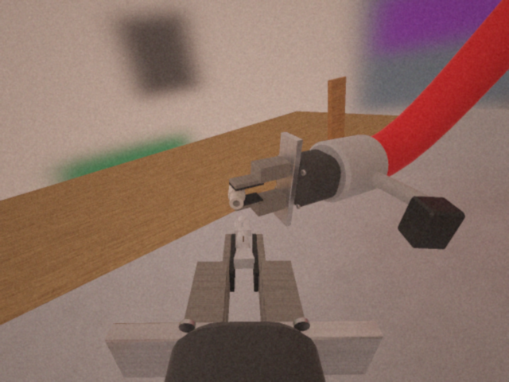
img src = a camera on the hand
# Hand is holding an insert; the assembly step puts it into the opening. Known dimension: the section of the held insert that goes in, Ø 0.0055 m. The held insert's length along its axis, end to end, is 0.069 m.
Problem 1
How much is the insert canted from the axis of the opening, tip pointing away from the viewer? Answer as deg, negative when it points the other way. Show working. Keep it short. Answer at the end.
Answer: If it were straight, the insert would be seen about 38° from end-on
It's seen about 17° from end-on
Its tail end leans 38 - 17 = 21° toward the viewer, so its tip points away from the viewer
So: 21
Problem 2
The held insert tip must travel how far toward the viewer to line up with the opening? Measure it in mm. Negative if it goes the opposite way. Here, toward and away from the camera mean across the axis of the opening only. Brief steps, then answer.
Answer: Tip at [242, 219], opening at [236, 203]
Gap along the axis ≈ 13.7 mm
Pushed straight in, it lands at [242, 208]
Its miss has a component of 4.7 px away from the viewer
Scale that way ≈ 1.04 px/mm
Offset = 4.7 / 1.04 = 4.5 mm
So: 4.5
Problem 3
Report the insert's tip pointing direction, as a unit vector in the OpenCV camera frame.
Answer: [-0.03, -0.17, 0.98]
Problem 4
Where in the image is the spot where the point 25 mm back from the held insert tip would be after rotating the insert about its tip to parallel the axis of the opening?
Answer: [241, 242]
